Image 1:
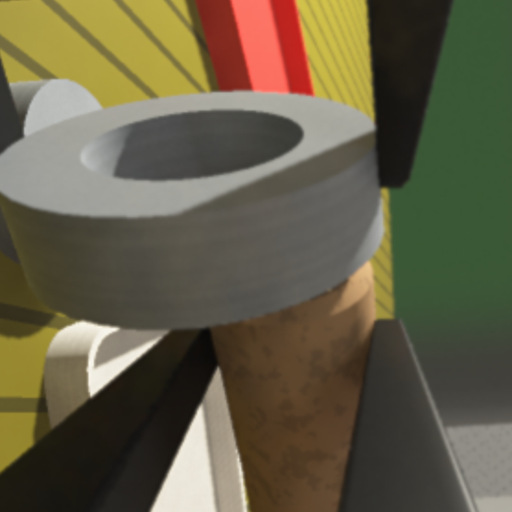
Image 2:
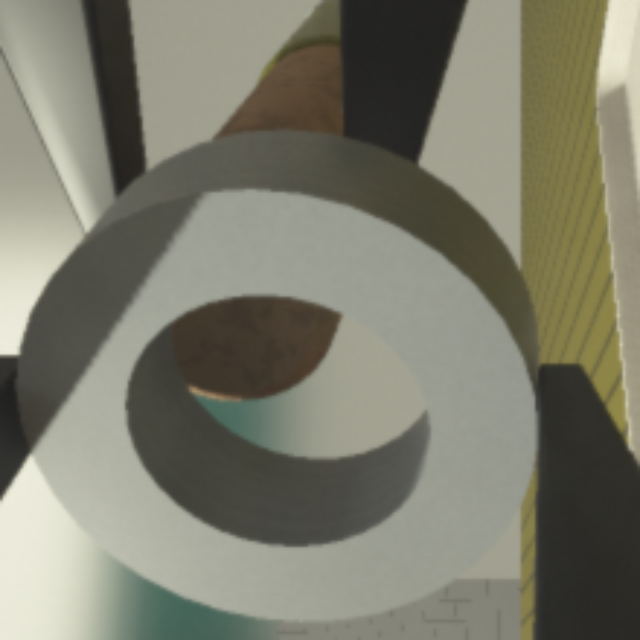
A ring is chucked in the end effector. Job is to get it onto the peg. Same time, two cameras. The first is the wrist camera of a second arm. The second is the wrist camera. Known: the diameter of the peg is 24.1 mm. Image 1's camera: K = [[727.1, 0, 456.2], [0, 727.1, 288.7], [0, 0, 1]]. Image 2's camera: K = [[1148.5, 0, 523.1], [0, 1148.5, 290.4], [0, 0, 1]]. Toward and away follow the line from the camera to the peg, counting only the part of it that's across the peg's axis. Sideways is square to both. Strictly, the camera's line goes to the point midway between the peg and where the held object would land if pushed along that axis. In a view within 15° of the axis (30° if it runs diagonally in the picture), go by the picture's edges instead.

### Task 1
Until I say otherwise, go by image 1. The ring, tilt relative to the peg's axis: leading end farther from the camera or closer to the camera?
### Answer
Closer
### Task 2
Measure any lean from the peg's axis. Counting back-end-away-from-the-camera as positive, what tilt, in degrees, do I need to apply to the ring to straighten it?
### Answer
-2 degrees
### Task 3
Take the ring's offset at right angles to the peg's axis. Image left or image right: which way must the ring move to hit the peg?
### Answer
Image right
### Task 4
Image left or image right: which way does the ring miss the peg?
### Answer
Image left
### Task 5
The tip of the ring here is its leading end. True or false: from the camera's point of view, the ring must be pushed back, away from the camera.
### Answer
False
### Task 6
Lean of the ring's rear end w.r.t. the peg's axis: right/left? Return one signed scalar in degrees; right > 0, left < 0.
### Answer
0
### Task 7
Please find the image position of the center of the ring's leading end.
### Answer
(215, 238)
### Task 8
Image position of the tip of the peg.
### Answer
(288, 266)
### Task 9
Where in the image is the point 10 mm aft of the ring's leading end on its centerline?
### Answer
(202, 171)
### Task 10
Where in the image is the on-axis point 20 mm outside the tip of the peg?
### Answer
(269, 132)
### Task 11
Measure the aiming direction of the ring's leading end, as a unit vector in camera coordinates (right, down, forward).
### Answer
[0.01, 0.86, 0.51]
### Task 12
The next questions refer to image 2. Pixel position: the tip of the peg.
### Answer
(220, 313)
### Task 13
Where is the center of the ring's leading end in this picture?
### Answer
(308, 348)
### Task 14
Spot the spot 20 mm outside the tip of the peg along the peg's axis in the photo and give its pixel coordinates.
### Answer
(160, 416)
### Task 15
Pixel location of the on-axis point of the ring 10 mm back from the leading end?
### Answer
(288, 402)
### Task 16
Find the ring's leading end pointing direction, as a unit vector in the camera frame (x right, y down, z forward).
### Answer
[0.02, -0.47, 0.88]
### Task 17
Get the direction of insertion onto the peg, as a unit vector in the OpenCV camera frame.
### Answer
[0.03, -0.44, 0.90]
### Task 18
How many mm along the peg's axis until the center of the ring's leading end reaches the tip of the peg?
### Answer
3.9 mm
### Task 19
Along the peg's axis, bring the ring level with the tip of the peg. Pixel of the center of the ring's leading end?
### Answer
(315, 330)
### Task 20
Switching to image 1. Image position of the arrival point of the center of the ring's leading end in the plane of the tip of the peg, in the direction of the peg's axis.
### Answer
(220, 262)
